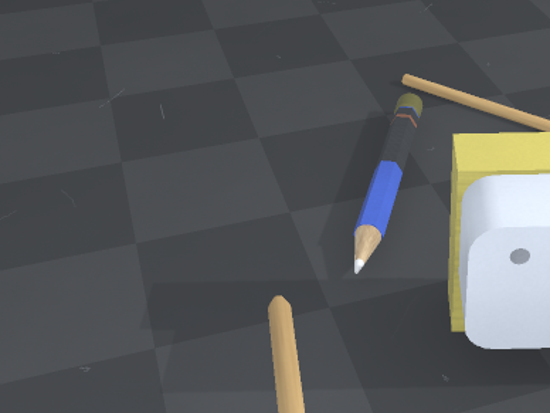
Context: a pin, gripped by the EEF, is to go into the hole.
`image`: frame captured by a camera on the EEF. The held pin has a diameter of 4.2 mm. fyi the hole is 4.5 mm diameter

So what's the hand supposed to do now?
Tilt the pin's back end 9° to the left and 3° away from the viewer, pivoting on its tip. Move the pin 49 mm to the right and 15 mm away from the viewer. Then guide it straight in.
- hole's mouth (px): x=519, y=256
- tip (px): x=278, y=300
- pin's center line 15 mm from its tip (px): x=284, y=353
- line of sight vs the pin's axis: 38°
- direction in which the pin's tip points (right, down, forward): [-0.19, -0.60, 0.78]
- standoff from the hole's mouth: 28 mm
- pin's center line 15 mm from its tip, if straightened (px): x=271, y=357
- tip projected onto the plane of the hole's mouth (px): x=289, y=211
